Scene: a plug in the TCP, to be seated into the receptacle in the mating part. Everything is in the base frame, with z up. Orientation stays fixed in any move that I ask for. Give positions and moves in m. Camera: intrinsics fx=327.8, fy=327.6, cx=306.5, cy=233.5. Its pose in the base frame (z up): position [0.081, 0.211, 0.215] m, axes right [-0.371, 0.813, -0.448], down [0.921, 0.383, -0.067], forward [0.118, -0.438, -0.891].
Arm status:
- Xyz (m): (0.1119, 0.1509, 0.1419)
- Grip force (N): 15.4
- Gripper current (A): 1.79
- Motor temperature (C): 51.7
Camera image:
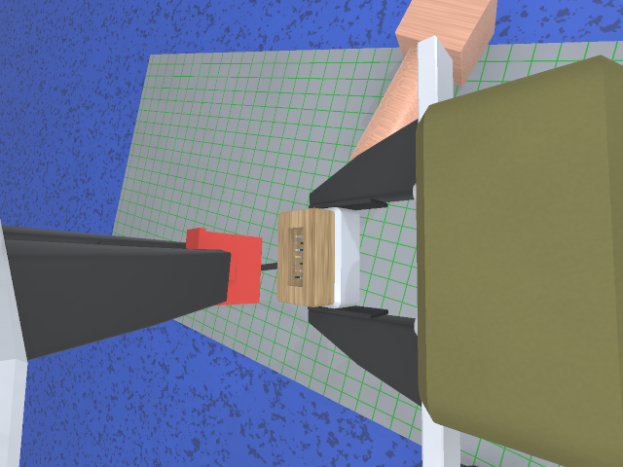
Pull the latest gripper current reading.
1.79 A

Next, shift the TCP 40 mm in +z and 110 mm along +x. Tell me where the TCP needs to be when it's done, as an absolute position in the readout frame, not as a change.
(0.2219, 0.1509, 0.1819)

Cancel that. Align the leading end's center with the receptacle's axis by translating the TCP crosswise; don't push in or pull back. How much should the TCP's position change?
(-0.0040, -0.0018, 0.0000)
